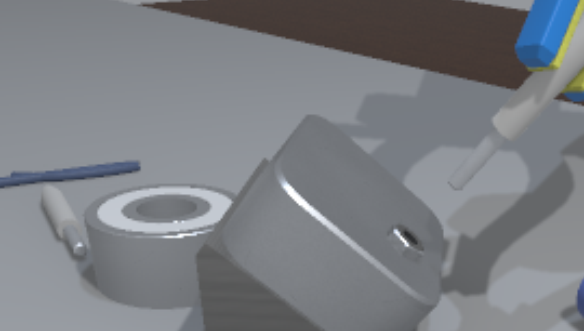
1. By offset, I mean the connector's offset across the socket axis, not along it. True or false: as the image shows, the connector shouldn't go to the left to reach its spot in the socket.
True
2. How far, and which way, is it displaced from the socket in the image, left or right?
0.9 mm left
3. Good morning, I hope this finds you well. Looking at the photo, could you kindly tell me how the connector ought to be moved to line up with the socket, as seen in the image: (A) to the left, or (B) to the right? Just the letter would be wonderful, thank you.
B
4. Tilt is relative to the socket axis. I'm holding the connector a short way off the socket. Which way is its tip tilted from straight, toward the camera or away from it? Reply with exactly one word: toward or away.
away
